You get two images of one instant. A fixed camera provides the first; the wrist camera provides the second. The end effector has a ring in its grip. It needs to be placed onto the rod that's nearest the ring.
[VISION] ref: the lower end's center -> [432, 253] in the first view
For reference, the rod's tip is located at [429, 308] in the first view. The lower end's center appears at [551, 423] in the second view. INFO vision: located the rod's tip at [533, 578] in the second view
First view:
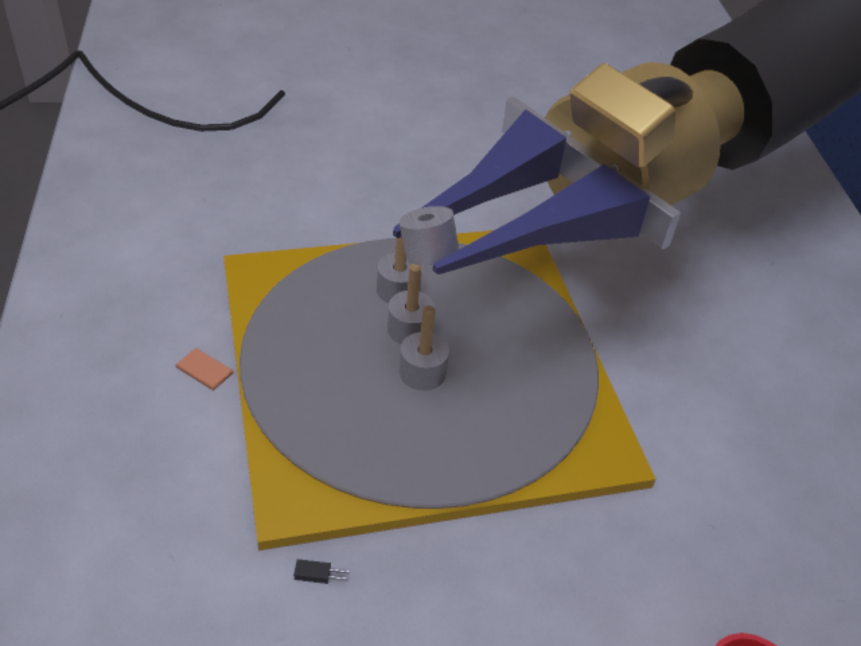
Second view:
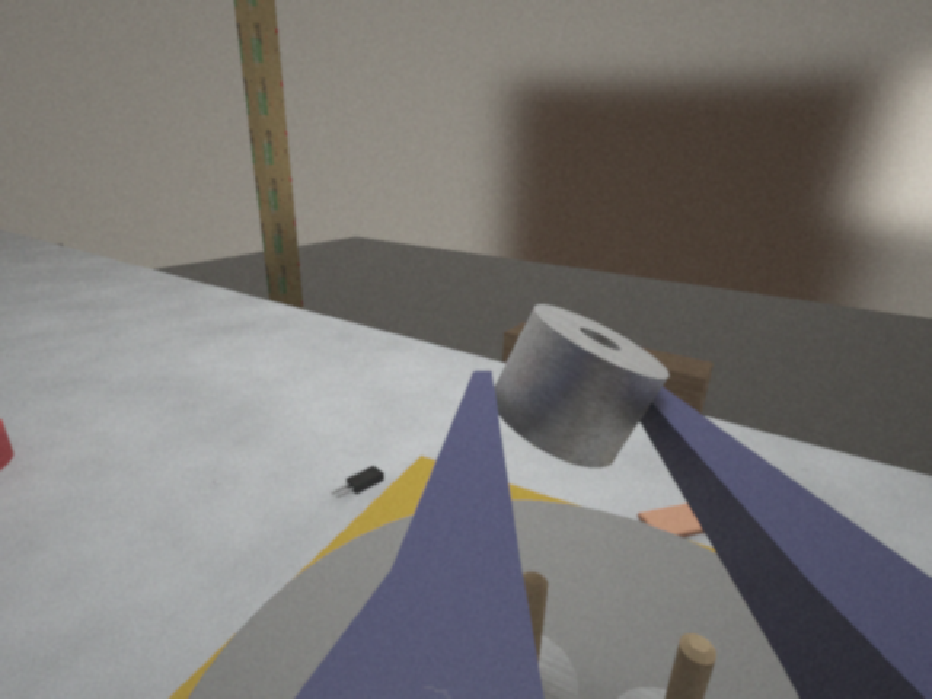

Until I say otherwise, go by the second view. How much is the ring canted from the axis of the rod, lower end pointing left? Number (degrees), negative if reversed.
21.3
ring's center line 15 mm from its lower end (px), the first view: [427, 223]
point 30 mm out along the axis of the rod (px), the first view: [434, 262]
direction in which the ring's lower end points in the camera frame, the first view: [0.17, 0.86, 0.48]
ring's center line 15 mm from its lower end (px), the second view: [591, 354]
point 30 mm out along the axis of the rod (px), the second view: [546, 455]
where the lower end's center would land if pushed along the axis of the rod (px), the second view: [535, 574]
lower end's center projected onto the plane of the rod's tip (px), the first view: [427, 308]
